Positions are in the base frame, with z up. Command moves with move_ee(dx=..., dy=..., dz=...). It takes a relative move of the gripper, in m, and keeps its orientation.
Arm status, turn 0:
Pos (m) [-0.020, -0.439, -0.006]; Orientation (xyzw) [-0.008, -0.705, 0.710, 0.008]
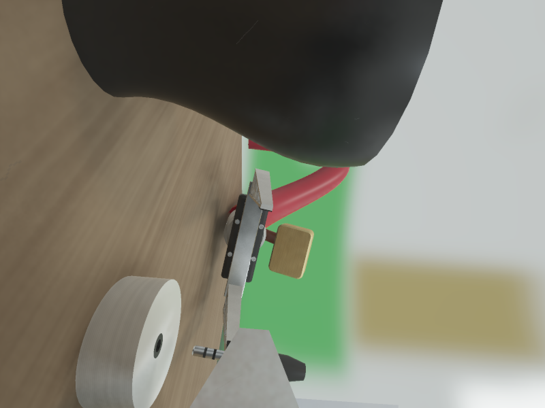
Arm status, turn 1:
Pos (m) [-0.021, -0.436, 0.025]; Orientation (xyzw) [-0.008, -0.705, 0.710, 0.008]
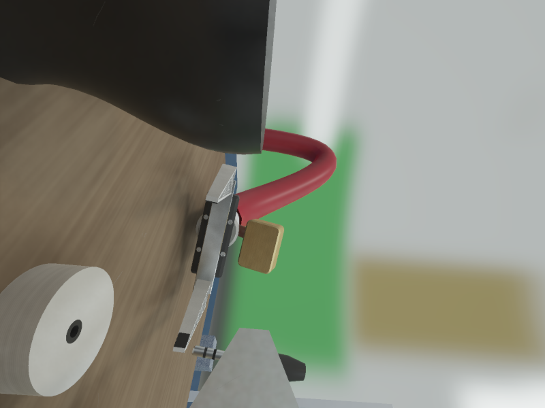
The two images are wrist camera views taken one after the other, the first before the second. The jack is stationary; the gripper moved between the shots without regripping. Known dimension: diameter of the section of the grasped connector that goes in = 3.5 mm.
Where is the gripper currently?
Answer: [-0.021, -0.436, 0.025]
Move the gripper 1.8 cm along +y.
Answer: move_ee(dx=0.000, dy=0.018, dz=0.000)
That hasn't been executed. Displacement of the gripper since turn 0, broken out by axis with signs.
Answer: [-0.001, 0.003, 0.031]
